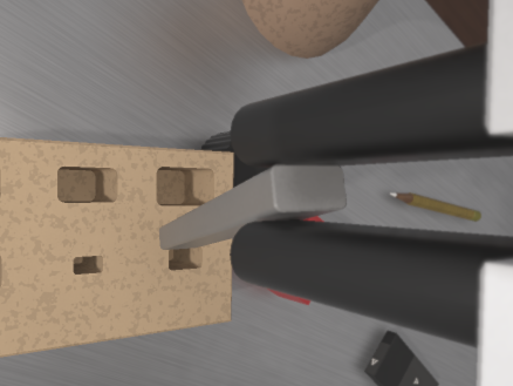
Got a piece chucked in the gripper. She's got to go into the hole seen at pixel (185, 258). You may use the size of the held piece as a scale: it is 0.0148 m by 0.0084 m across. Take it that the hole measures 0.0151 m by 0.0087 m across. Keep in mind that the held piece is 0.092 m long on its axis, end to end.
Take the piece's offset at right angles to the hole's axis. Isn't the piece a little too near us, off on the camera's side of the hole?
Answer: Yes
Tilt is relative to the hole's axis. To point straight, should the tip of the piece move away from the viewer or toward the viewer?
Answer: toward
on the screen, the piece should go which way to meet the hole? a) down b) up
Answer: a
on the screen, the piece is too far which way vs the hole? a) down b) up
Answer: b
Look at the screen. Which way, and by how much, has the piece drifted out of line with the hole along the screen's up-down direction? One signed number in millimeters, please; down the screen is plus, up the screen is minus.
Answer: -7.1 mm
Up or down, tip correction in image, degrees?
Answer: Up 7°
